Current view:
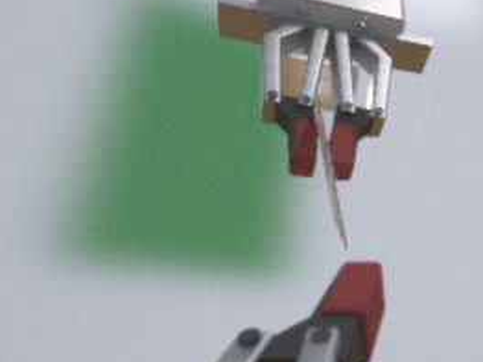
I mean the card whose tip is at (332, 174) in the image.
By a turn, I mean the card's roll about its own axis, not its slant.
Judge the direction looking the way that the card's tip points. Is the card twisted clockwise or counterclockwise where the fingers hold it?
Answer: clockwise
